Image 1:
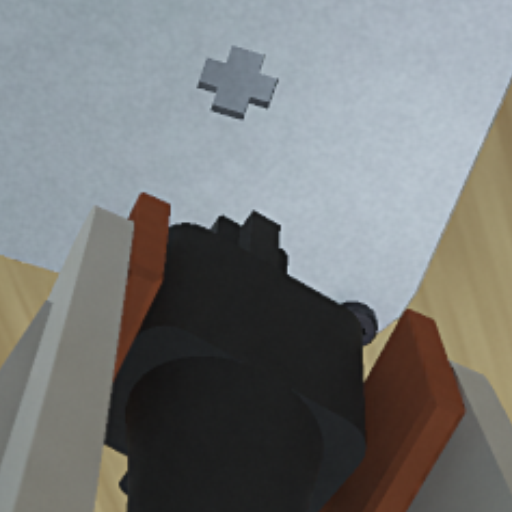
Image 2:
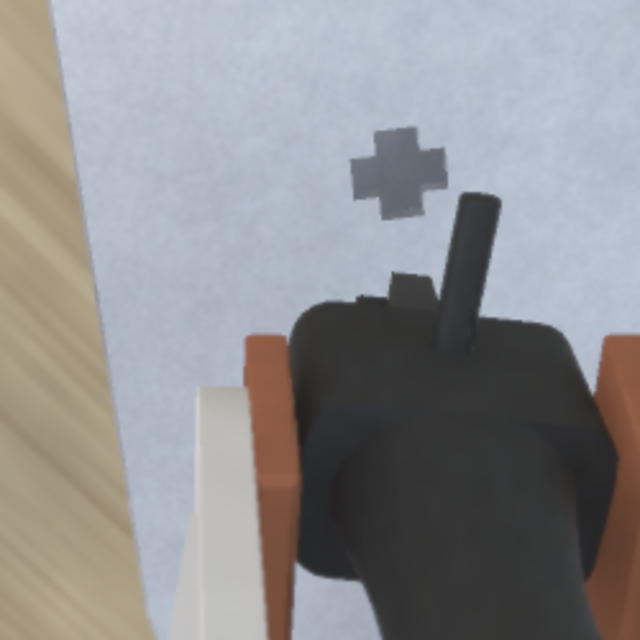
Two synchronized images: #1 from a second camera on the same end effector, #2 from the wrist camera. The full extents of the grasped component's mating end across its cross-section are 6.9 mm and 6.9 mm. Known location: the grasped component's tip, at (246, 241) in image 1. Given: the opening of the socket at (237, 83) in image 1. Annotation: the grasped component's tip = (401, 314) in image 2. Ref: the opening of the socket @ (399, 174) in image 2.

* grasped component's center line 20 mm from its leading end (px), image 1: (230, 378)
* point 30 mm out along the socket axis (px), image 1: (215, 221)
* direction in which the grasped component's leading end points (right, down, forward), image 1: [0.14, -0.45, 0.88]
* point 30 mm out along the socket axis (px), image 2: (447, 324)
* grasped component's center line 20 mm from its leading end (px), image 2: (438, 451)
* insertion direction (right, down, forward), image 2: [0.00, -0.45, 0.89]
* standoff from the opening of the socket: 29.8 mm
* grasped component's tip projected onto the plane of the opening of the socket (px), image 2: (360, 166)
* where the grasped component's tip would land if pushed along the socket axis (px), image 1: (262, 100)
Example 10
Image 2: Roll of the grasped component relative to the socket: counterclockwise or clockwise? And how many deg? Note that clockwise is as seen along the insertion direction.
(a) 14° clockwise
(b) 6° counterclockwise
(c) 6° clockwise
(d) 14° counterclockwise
a
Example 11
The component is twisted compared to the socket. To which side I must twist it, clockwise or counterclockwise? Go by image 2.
Counterclockwise
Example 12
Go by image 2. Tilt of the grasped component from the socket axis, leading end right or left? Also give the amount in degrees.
0°
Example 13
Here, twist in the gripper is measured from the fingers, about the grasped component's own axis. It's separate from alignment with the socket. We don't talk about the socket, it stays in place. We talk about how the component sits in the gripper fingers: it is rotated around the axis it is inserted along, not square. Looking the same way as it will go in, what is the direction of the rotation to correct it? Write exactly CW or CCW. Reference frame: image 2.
CCW
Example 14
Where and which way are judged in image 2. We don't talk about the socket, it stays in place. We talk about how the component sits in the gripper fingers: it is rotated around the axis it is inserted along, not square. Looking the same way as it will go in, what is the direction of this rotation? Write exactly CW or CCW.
CW
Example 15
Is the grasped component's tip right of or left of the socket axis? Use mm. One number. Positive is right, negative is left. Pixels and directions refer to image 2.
-2.8
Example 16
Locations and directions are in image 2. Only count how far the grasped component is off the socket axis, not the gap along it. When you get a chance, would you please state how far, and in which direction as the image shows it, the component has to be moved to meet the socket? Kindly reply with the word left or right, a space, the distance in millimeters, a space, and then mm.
right 2.8 mm
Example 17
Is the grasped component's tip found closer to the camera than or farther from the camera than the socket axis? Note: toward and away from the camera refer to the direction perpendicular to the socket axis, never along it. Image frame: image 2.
closer
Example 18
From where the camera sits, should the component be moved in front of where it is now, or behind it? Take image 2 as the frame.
behind
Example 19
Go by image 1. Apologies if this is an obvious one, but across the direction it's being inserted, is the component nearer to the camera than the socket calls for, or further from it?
further
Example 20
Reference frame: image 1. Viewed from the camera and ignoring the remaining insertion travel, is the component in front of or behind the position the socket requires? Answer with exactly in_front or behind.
behind
